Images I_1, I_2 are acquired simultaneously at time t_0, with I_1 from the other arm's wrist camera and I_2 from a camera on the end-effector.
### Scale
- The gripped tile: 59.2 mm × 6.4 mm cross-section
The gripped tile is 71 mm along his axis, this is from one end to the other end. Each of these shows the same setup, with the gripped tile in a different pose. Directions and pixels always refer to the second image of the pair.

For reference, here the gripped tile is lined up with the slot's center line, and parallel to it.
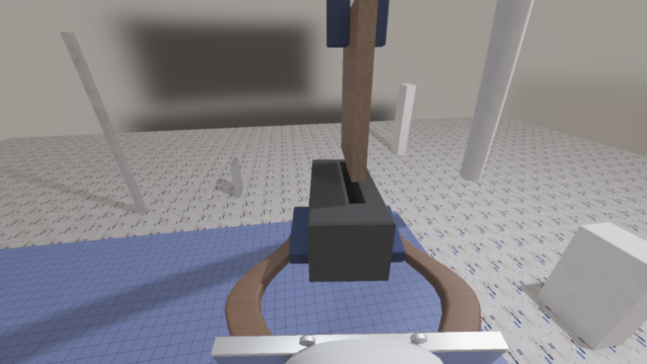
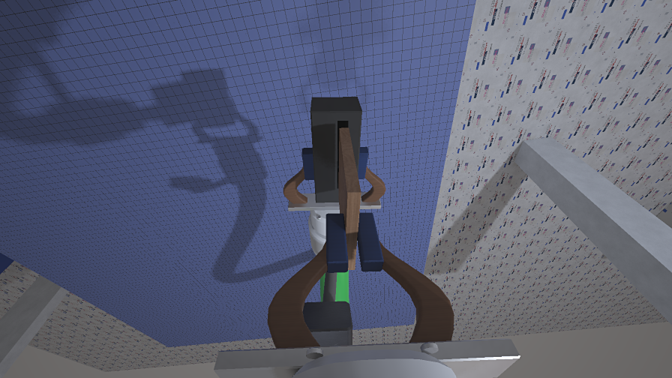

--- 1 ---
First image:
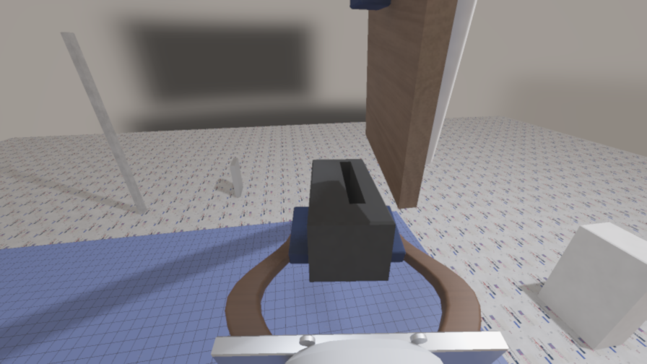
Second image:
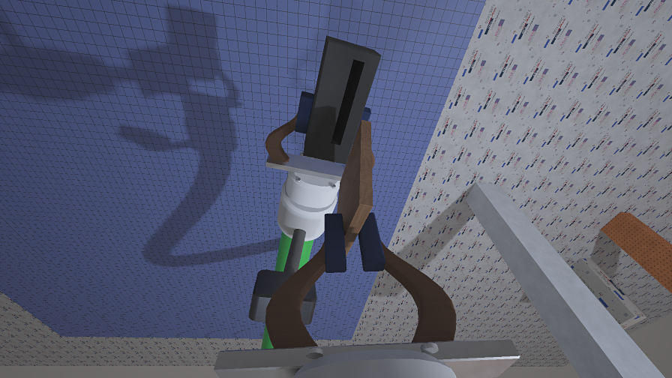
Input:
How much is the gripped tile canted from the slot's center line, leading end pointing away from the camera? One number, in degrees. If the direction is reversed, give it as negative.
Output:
-9.2
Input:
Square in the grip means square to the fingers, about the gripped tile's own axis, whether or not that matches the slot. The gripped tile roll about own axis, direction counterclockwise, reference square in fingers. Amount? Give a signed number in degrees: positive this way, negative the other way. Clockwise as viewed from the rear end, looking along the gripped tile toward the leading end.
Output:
-12.3
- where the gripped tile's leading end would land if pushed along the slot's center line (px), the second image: [351, 144]

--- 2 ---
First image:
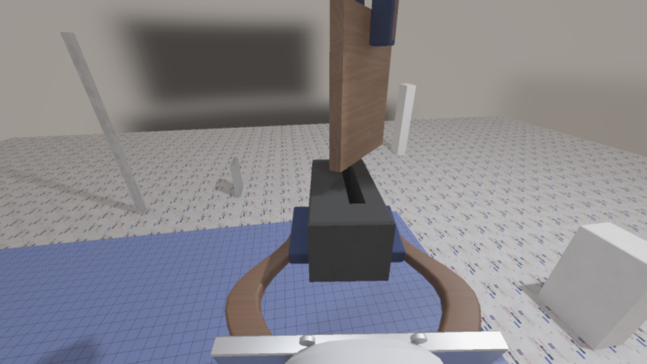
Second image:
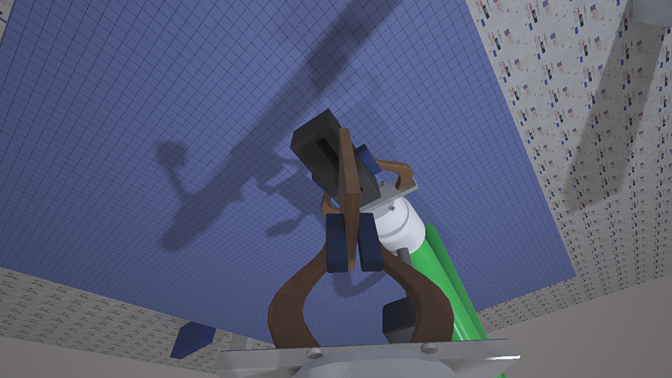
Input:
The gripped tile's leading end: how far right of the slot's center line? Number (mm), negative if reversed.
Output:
1.9
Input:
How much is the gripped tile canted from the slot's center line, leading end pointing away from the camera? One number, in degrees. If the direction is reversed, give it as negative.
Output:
-0.6
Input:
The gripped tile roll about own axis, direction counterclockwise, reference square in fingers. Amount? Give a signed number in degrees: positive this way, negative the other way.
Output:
0.0
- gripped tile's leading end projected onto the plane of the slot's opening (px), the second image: [342, 157]

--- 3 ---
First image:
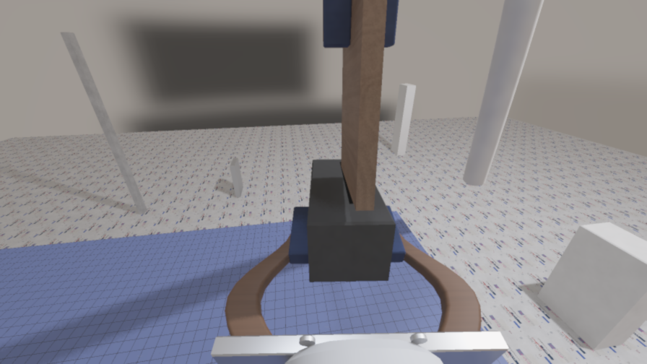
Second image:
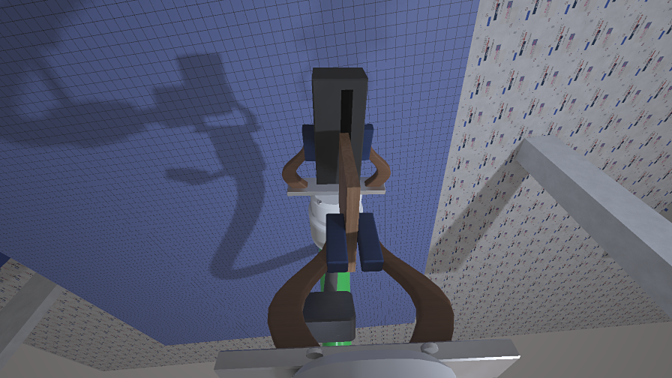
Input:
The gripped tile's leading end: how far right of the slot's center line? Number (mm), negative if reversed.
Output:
-5.6
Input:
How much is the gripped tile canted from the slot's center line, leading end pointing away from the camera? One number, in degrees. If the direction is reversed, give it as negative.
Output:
4.6
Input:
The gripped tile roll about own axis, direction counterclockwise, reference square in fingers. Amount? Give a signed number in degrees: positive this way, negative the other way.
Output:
0.0
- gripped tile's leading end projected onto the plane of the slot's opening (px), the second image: [342, 164]

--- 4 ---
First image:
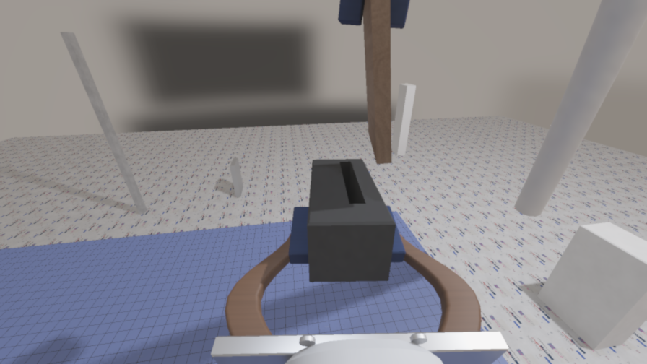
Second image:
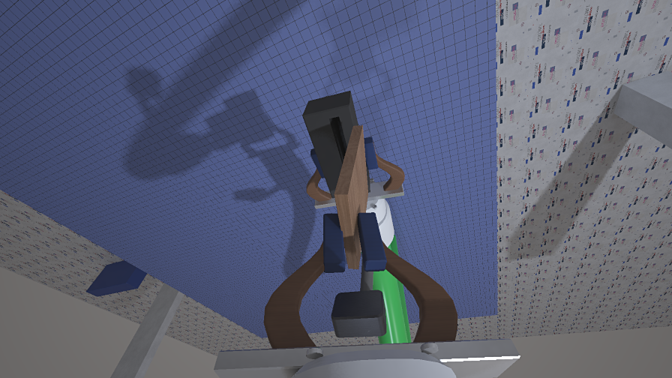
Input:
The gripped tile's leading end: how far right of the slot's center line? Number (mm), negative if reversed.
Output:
13.9
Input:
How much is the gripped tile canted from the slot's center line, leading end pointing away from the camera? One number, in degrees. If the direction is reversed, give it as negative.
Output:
-1.3
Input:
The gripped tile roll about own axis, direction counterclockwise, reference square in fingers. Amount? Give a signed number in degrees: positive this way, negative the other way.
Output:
8.6
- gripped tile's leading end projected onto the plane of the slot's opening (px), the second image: [361, 149]
